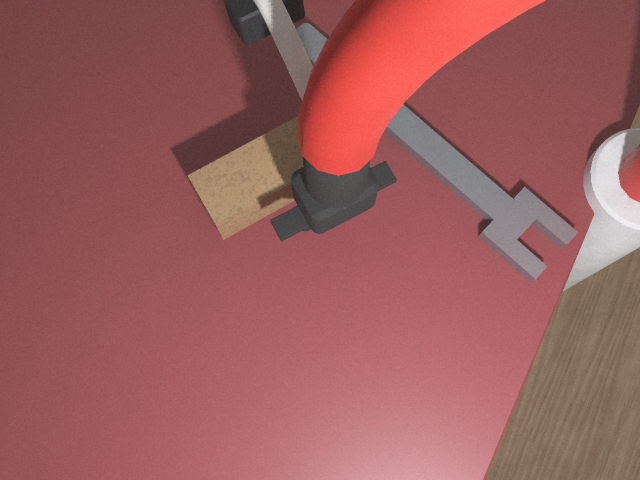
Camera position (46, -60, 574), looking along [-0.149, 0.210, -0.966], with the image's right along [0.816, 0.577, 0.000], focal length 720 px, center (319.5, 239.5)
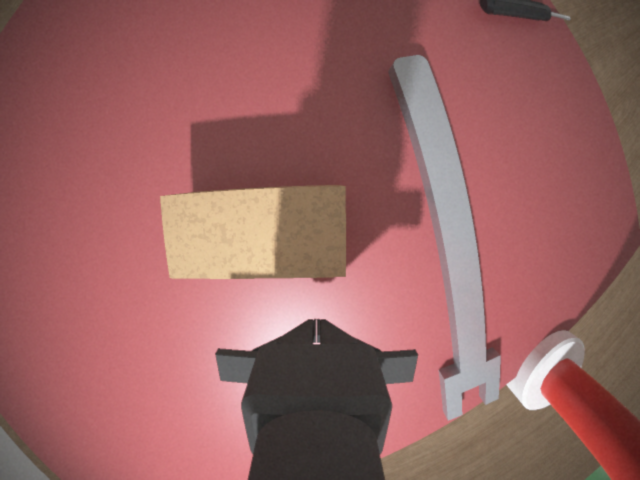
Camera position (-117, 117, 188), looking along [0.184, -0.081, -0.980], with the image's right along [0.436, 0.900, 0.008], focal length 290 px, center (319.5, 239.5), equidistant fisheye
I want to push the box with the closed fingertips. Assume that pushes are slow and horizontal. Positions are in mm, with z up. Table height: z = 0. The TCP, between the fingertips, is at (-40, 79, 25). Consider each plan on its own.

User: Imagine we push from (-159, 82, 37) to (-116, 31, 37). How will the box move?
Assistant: It slides, and turns counterclockwise by about 35° (seen from above).

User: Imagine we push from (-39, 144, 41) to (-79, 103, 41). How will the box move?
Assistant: It slides along with almost no turn.

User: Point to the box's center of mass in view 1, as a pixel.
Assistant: (259, 179)

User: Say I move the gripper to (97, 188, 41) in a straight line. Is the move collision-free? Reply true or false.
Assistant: true

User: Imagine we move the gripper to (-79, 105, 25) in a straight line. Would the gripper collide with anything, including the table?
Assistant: Yes

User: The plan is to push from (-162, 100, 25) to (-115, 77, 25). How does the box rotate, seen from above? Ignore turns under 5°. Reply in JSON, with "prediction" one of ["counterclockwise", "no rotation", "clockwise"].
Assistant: {"prediction": "no rotation"}
